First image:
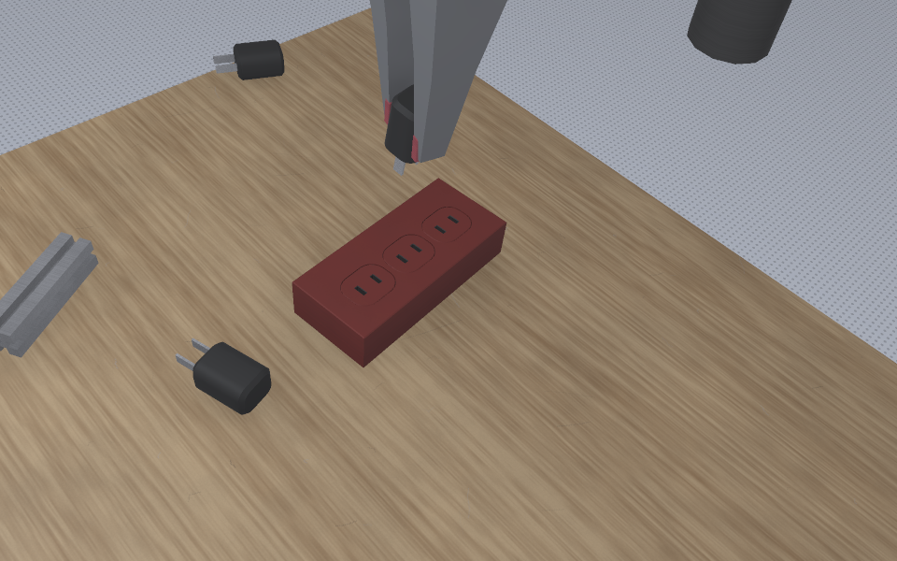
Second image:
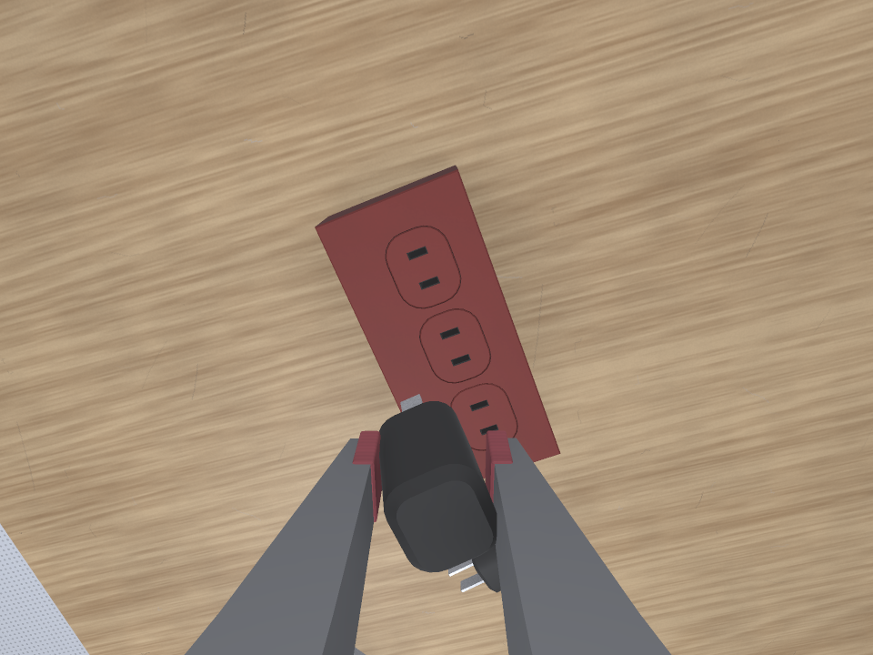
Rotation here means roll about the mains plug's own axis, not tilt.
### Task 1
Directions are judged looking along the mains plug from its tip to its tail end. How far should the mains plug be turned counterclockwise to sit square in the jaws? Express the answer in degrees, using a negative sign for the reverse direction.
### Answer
21.6
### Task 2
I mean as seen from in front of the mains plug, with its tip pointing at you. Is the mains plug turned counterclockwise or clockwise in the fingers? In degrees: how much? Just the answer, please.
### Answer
Clockwise, 21.6 degrees
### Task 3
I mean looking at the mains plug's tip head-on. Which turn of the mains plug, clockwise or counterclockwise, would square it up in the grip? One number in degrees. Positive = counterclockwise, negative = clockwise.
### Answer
21.6
